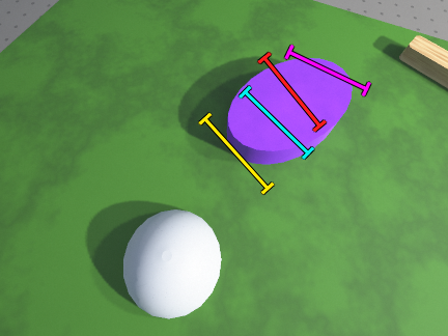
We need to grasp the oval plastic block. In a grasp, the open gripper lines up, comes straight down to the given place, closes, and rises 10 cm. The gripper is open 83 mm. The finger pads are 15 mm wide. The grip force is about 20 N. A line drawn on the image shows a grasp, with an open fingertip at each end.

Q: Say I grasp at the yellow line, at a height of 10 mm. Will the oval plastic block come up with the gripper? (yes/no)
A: no
